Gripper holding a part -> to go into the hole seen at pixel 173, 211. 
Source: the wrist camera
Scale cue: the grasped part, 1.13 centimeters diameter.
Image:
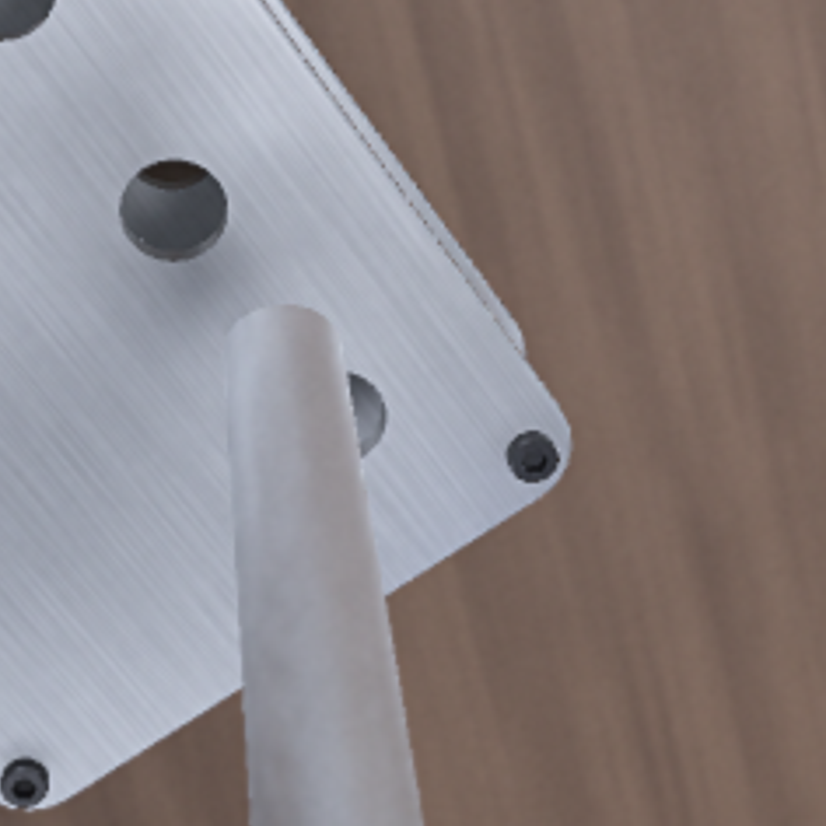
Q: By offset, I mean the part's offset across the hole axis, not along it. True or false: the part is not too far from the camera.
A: False
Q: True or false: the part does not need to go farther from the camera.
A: True
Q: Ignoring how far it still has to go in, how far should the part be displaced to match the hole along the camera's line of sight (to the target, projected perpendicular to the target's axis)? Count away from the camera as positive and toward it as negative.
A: -6.9 mm
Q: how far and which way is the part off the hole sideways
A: 9.2 mm right
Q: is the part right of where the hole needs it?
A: yes
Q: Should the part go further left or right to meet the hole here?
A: left
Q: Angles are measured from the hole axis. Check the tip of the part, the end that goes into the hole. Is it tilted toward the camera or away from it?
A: Toward the camera
